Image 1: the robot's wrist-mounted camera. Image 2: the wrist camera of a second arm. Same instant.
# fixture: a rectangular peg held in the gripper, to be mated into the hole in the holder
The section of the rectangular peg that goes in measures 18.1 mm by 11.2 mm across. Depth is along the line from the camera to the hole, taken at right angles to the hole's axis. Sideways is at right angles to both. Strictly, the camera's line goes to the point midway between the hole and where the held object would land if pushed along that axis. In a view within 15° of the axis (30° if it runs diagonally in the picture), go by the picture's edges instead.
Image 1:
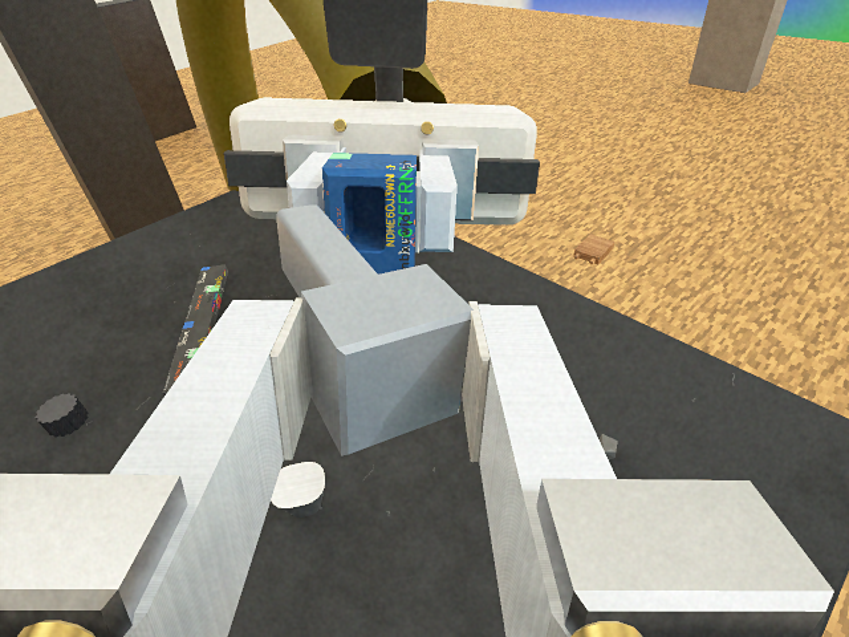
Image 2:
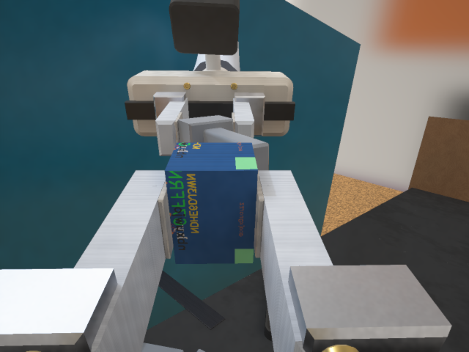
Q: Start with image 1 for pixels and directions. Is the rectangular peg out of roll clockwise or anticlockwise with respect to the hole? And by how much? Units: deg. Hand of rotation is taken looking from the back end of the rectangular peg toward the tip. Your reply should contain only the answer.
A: 0°
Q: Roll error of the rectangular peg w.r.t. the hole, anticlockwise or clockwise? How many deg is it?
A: 0°
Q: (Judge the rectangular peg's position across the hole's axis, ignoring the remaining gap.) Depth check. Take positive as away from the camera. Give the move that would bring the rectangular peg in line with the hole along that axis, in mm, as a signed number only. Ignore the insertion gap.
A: -8.2
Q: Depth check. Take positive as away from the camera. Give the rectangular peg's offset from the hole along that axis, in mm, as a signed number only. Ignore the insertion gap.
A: +8.2
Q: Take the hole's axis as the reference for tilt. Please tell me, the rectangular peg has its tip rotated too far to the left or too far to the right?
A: Too far to the left.
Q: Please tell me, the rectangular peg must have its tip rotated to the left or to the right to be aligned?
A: To the right.
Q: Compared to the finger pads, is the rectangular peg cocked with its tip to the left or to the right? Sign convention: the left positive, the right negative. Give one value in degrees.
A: 28
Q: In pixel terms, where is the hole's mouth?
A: (365, 220)
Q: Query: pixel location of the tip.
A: (299, 237)
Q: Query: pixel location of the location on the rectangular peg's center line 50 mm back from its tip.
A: (380, 349)
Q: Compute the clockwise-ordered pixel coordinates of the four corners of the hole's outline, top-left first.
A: (342, 186), (385, 187), (385, 251), (345, 250)
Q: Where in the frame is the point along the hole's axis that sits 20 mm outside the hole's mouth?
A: (357, 245)
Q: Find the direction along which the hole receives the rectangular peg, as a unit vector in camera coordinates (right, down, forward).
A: [-0.02, -0.47, 0.88]
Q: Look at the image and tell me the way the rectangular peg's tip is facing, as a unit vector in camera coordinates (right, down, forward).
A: [-0.48, -0.54, 0.69]
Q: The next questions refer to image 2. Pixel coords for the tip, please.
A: (259, 166)
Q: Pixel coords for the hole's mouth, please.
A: (219, 176)
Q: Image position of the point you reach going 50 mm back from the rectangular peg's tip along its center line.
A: (207, 142)
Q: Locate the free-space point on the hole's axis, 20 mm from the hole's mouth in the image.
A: (220, 154)
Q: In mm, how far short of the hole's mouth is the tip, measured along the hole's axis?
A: 11.4 mm
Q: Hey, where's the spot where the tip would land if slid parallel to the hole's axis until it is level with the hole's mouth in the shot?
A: (262, 179)
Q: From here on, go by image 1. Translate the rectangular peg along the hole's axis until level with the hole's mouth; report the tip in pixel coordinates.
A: (307, 224)
